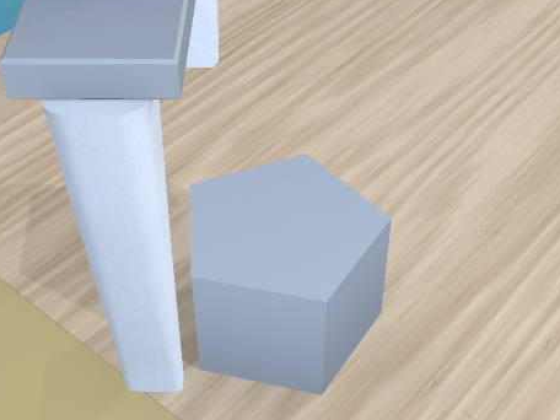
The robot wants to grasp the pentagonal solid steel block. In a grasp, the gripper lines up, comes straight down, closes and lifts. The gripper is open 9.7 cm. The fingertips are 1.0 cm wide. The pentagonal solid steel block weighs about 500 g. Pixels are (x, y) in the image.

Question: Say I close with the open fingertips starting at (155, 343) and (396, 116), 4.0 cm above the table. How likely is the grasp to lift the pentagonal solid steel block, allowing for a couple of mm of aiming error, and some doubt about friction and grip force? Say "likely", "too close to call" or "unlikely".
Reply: unlikely
